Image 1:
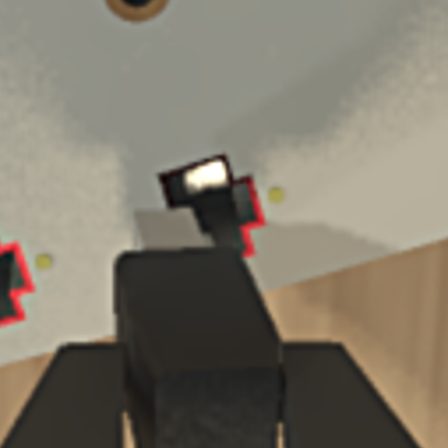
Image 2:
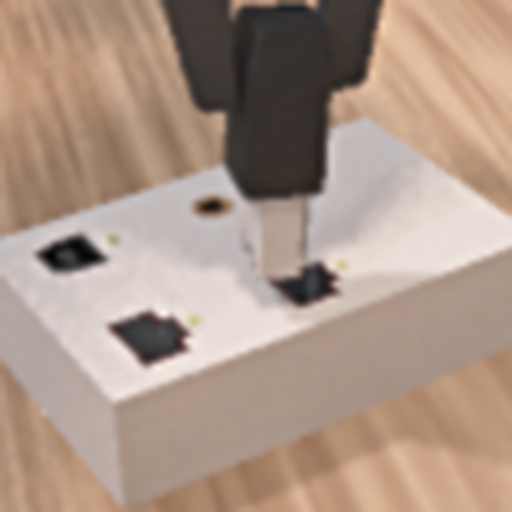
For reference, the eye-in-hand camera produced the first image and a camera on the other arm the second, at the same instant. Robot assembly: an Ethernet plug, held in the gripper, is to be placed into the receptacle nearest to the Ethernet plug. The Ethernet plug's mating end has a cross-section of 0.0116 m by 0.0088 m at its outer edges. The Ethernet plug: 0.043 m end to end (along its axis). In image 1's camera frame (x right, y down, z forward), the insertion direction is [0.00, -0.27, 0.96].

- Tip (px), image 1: (161, 256)
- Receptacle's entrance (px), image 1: (206, 214)
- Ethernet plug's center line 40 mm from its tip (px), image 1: (212, 410)
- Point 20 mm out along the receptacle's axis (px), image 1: (218, 284)
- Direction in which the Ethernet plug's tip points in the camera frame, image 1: [-0.08, -0.23, 0.97]
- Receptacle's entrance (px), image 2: (298, 281)
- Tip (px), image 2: (269, 261)
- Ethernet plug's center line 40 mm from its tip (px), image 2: (280, 34)
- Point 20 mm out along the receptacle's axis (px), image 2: (297, 179)
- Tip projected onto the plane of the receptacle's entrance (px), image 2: (270, 295)
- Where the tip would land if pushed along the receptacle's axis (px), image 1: (159, 233)

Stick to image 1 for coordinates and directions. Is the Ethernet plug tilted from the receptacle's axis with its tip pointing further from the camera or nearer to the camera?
Further

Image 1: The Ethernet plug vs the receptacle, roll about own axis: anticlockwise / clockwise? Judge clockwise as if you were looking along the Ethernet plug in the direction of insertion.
Clockwise

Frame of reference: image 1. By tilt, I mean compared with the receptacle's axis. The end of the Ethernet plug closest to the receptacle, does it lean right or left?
It leans left.

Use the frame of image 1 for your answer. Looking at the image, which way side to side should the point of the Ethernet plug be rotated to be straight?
Right

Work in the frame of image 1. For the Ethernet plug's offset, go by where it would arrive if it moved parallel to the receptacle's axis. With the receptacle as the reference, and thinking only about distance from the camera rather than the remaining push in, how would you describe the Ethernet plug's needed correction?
Closer to the camera

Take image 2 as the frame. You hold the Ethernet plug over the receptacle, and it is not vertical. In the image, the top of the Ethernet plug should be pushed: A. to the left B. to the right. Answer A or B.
A
